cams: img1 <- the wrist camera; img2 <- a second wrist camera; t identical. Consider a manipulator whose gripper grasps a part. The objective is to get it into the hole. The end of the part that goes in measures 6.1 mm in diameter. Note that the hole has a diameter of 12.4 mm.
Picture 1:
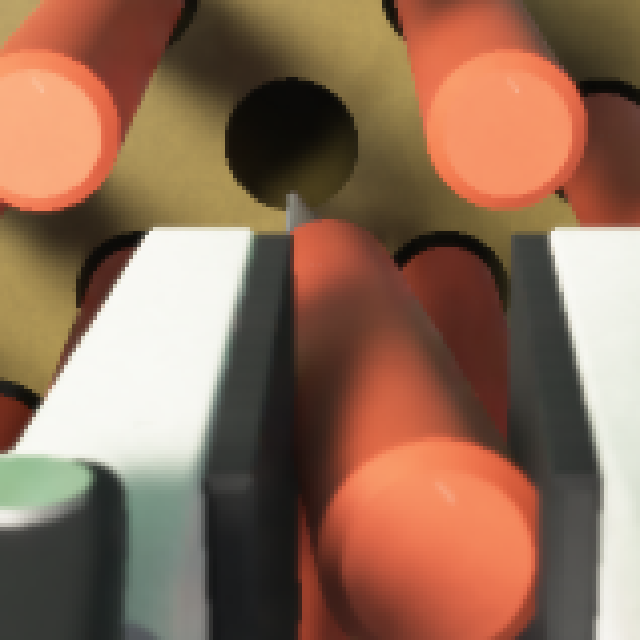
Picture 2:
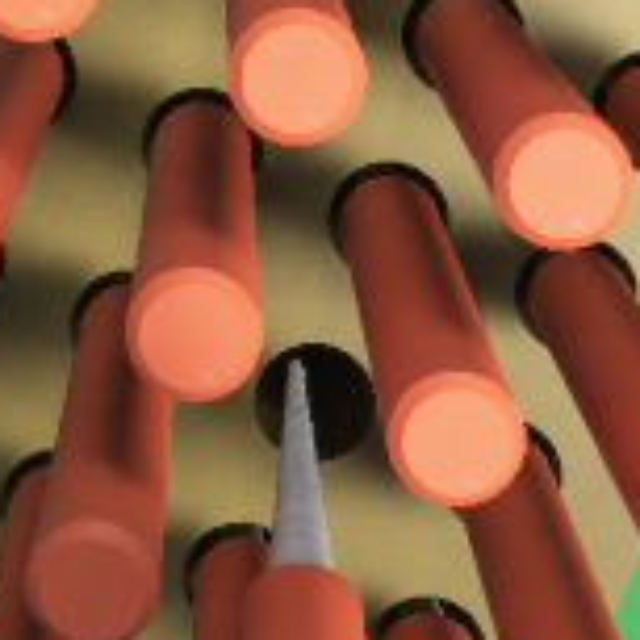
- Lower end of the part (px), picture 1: (293, 199)
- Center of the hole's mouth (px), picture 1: (291, 145)
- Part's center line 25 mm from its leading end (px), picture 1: (309, 240)
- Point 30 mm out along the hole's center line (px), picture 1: (286, 224)
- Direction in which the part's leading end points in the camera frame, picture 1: [-0.10, -0.22, 0.97]
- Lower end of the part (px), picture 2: (295, 366)
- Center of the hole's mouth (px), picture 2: (314, 402)
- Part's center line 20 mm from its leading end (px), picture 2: (297, 458)
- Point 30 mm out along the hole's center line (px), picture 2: (329, 513)
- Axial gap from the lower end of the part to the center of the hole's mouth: 1.7 mm
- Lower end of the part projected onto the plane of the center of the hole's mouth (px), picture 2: (295, 360)
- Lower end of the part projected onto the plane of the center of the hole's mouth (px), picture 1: (293, 195)

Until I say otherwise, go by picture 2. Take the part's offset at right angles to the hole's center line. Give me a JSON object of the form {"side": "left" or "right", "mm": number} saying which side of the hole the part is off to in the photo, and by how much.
{"side": "left", "mm": 1.5}

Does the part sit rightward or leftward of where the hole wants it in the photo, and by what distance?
Leftward, 1.5 mm

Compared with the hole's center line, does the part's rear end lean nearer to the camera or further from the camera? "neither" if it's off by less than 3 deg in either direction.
Further

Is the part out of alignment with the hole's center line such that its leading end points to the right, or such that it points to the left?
Right

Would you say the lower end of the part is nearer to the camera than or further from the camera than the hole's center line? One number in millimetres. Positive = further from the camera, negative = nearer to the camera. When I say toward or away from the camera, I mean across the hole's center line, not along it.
-4.5

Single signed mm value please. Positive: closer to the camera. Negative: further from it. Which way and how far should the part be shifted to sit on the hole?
-4.5

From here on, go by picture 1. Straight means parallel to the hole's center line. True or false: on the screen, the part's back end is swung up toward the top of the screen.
True
